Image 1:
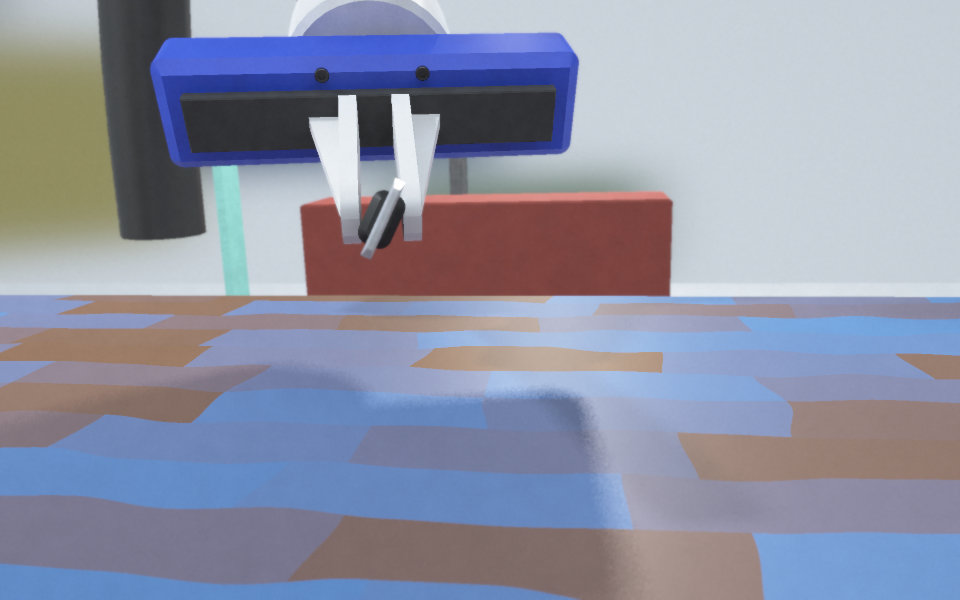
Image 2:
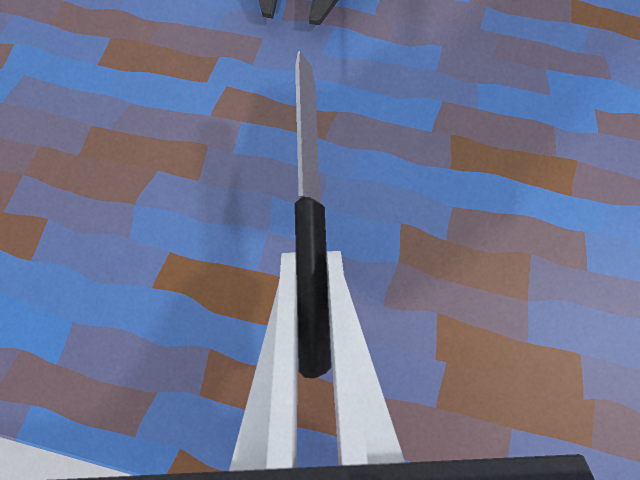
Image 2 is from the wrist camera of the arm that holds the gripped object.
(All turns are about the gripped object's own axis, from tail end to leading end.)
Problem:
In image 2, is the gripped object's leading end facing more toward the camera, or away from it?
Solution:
Away
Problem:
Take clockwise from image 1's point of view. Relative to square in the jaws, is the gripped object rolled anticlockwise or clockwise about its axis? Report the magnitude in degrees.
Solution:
28 degrees clockwise
